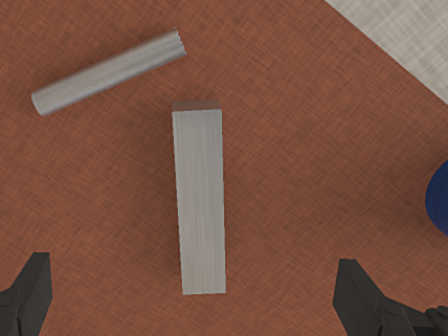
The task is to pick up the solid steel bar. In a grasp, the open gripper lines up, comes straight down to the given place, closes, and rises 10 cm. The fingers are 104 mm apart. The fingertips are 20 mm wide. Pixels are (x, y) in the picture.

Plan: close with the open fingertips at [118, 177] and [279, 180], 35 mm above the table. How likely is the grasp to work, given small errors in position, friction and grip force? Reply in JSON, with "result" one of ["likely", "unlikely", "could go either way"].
{"result": "unlikely"}
